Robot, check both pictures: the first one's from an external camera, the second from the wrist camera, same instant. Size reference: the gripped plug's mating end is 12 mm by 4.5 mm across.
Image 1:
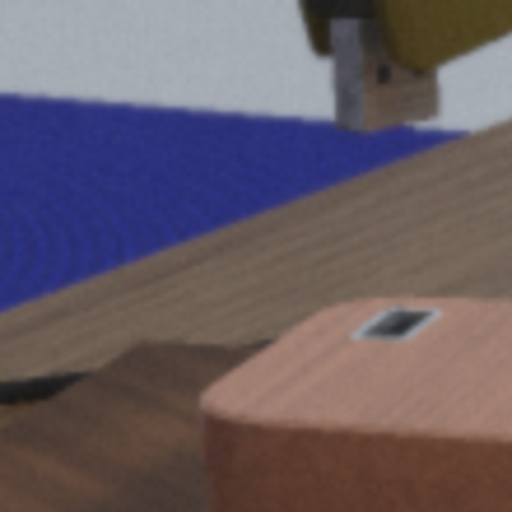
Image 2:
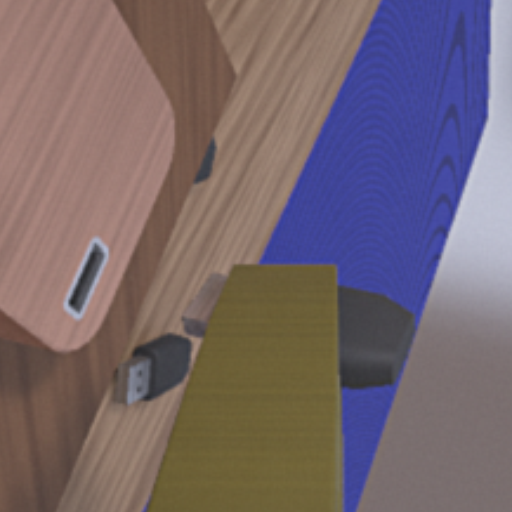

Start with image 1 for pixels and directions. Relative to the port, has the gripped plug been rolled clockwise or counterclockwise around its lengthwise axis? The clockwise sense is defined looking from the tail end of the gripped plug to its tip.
Clockwise
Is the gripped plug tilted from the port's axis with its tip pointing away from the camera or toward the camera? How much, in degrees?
0 deg
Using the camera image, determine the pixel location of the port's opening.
(396, 324)
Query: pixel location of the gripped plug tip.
(388, 123)
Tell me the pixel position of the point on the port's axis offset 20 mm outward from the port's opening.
(388, 140)
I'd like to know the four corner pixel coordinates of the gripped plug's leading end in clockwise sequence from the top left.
(334, 129), (411, 112), (441, 117), (364, 134)
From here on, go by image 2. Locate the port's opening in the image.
(87, 278)
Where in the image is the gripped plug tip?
(198, 302)
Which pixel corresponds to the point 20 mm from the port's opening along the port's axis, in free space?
(188, 301)
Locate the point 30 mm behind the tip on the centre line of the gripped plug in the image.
(363, 340)
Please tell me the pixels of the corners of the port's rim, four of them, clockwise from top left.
(94, 241), (106, 254), (79, 314), (66, 303)
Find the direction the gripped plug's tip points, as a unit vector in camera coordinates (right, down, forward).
[-0.95, -0.21, 0.22]
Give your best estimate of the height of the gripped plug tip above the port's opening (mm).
21.9 mm
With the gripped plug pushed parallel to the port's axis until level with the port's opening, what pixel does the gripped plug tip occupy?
(87, 277)
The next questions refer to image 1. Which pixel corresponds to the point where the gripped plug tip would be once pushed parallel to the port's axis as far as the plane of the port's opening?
(397, 324)
